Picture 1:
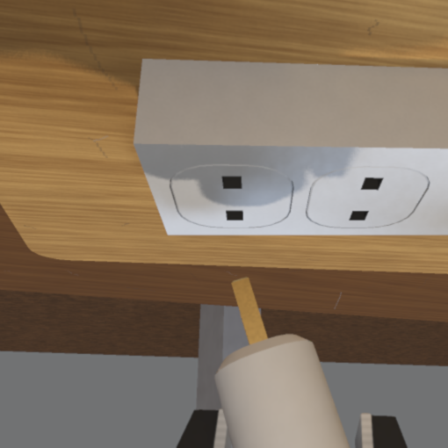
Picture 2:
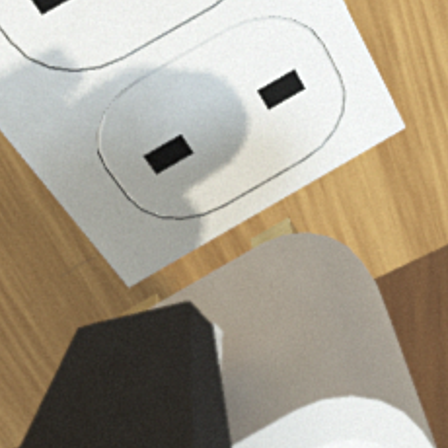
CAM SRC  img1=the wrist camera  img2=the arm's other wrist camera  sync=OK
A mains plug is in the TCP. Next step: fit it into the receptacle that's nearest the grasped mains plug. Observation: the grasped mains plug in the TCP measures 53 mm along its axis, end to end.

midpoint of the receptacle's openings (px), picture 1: (233, 200)
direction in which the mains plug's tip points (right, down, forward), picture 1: [-0.33, -0.84, 0.44]
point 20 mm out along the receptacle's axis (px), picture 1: (232, 266)
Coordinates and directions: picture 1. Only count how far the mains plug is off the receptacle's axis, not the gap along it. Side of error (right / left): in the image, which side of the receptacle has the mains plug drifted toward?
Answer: Right
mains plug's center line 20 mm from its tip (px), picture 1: (268, 376)
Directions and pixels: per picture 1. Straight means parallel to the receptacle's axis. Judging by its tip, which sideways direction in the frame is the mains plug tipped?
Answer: Left
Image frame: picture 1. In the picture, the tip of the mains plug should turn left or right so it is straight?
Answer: right
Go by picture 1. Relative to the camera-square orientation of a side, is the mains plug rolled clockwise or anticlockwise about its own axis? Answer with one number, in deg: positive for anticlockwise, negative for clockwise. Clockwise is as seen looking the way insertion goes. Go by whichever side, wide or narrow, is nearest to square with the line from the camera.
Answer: -1
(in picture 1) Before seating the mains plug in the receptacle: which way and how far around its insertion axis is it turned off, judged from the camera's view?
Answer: counterclockwise 3°
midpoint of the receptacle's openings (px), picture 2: (225, 122)
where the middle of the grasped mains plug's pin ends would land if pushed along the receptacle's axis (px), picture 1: (245, 182)
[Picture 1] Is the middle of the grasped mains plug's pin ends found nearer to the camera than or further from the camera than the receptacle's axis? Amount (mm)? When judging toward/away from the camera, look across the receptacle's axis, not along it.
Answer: 11.0 mm nearer
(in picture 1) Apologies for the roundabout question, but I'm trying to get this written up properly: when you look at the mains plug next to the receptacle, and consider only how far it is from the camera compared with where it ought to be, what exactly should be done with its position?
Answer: Move it farther from the camera
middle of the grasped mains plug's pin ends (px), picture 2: (210, 274)
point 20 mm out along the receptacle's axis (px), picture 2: (260, 197)
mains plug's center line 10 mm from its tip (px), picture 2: (214, 315)
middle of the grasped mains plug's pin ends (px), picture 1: (244, 299)
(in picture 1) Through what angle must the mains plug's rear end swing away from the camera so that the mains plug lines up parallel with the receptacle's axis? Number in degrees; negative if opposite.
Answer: 6
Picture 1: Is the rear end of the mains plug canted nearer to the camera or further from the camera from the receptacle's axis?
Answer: nearer
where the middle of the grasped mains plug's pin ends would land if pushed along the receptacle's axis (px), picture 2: (159, 140)
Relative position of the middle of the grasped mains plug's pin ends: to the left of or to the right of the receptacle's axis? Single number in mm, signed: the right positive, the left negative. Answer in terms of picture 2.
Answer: -11.3
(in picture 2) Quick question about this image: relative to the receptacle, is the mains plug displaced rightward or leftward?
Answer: It's displaced leftward.
